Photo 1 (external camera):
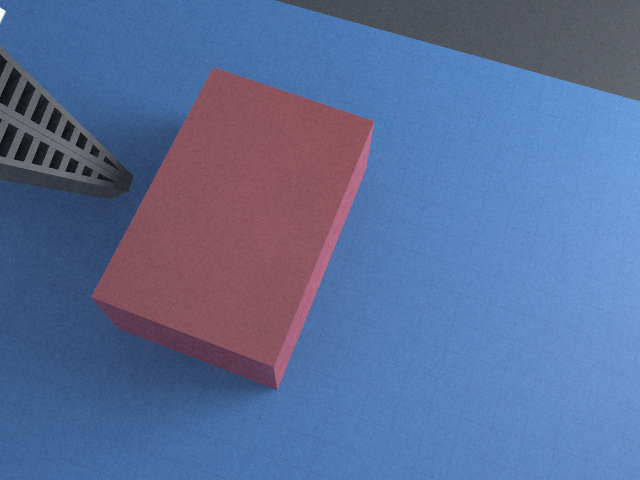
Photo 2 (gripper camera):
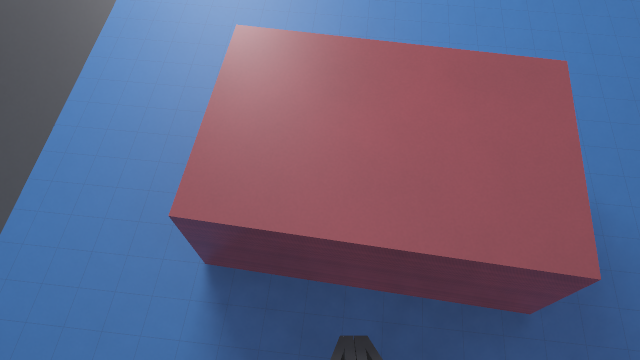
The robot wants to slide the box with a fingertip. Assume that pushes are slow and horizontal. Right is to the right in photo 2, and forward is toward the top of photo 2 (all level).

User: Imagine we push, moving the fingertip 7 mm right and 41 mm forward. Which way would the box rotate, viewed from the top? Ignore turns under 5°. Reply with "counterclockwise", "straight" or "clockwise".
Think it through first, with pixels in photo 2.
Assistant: The push goes from (353, 358) to (367, 237).
In photo 2, it goes mostly up.
The center of mass is at (379, 166). Projected to the push's height, it's at (376, 180).
The push's line passes through the center of mass.
Pushing up, through the center of mass, slides it with almost no turn.
Answer: straight
